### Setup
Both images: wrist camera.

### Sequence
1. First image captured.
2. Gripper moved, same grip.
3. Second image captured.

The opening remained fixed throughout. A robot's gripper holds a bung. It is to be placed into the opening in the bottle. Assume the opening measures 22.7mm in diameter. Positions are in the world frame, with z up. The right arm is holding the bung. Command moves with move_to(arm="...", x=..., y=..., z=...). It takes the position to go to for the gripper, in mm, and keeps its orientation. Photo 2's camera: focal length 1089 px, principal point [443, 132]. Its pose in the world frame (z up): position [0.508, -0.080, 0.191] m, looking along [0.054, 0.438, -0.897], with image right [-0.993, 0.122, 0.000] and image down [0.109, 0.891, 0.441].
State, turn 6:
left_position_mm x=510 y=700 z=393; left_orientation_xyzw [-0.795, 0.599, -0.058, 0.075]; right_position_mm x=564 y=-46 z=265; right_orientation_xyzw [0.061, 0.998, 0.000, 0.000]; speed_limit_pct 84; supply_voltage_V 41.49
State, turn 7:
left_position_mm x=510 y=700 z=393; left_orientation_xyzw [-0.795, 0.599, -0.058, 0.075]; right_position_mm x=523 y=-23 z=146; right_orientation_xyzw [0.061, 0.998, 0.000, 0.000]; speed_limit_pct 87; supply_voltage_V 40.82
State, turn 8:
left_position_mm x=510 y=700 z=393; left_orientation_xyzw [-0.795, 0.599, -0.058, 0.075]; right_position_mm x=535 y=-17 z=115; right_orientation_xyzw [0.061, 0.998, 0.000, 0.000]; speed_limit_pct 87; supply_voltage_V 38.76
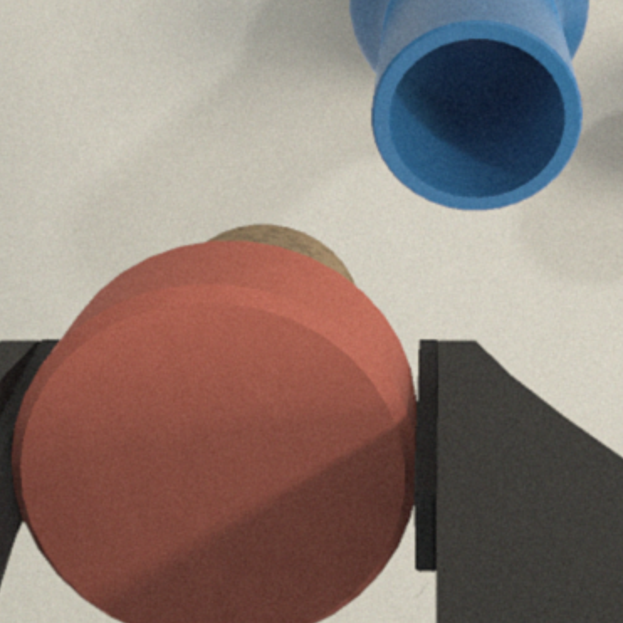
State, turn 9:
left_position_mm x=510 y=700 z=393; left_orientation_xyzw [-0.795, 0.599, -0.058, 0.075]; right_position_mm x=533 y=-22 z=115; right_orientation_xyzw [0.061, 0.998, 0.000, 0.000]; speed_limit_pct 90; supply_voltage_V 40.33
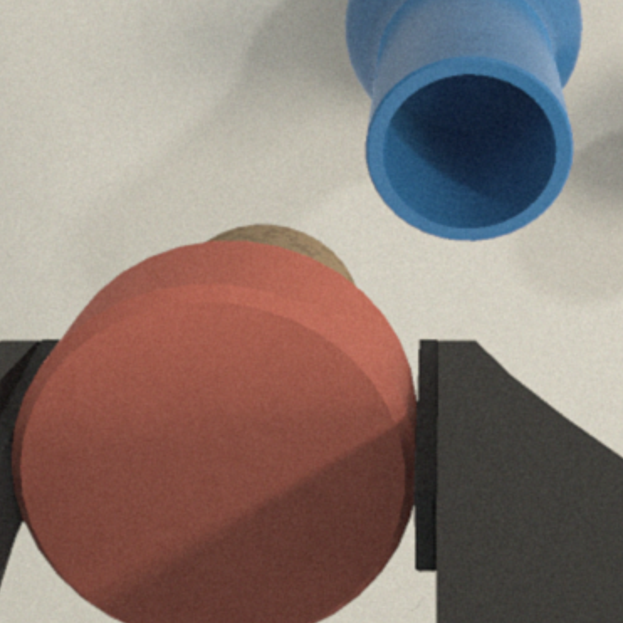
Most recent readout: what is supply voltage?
40.33 V
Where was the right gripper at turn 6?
x=564 y=-46 z=265
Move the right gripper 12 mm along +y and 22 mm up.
move_to(arm="right", x=533, y=-10, z=137)
